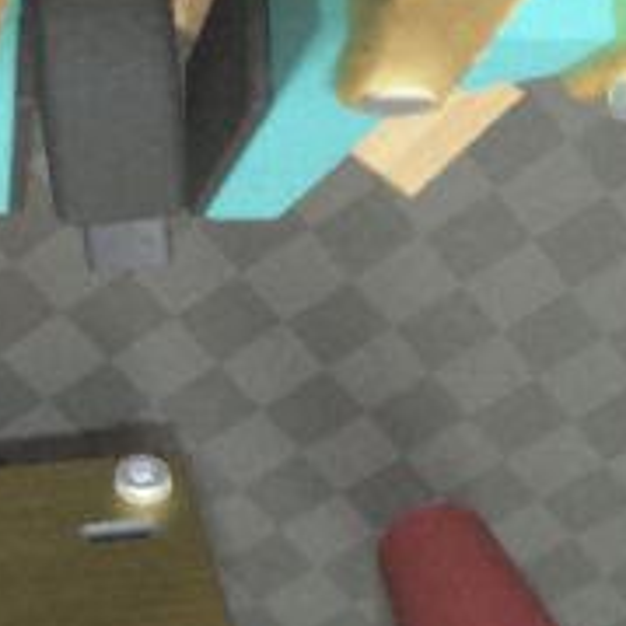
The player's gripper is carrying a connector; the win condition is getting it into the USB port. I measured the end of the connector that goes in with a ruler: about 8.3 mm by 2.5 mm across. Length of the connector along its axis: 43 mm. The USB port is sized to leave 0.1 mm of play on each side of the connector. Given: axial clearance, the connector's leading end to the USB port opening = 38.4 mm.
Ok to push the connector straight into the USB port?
Not yet. Swing the connector's rear end 5° right and 3° closer to the camera, pivoting on its tip. Turn it 6° counterclockwise, as seen from its rear end. Shift the connector 1.9 mm left and 2.6 mm farther from the camera. Then guide it straight in.
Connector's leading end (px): [130, 264]
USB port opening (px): [118, 531]
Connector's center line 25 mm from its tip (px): [101, 29]
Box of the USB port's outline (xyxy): [80, 519, 157, 543]
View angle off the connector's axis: 57°
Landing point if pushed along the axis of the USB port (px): [136, 549]
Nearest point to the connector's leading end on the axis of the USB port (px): [110, 249]
